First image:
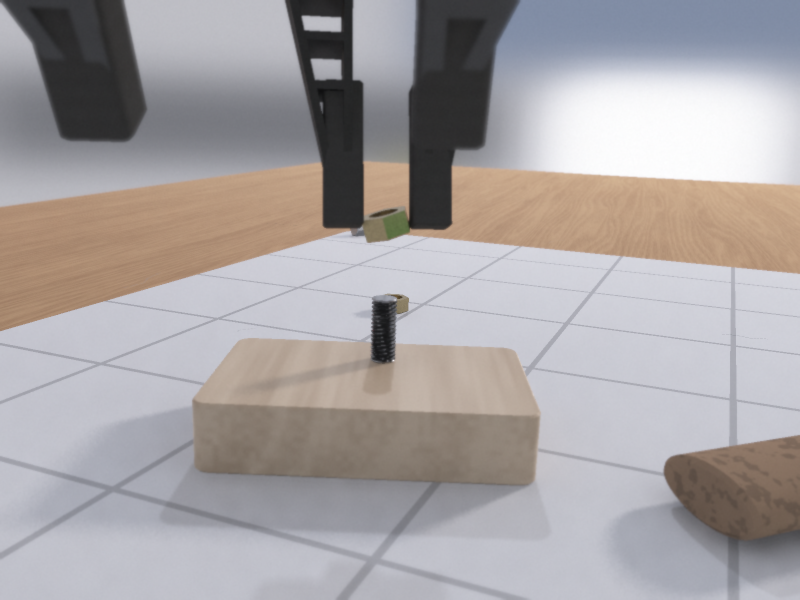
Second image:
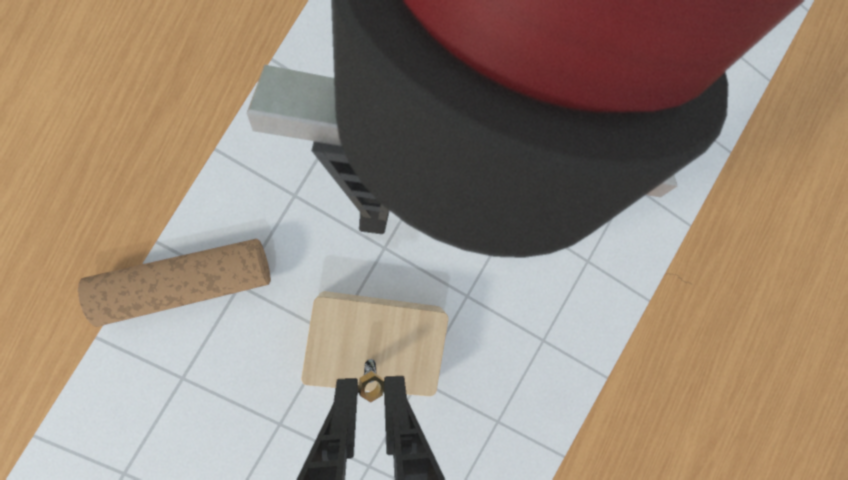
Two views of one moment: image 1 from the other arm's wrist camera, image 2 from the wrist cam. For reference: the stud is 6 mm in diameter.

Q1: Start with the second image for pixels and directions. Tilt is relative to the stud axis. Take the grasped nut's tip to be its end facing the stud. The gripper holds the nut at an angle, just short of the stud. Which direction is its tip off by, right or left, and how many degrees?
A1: Left, 16 degrees
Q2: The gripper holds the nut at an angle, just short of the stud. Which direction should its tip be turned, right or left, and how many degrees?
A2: Right, 16 degrees
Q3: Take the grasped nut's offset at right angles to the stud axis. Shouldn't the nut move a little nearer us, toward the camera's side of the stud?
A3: No
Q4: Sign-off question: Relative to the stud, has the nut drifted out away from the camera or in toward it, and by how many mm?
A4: In toward the camera, 3.5 mm
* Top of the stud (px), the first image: (384, 297)
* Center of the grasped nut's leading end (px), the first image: (389, 235)
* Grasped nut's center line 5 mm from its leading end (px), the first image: (383, 213)
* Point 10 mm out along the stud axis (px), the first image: (385, 254)
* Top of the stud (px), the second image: (370, 377)
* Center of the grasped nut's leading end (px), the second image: (369, 384)
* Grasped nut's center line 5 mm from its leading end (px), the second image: (372, 389)
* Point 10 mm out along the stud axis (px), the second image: (369, 387)
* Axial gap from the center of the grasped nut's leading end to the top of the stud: 0.0149 m
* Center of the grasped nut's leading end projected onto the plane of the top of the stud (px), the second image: (369, 369)
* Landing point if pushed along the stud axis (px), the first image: (387, 301)
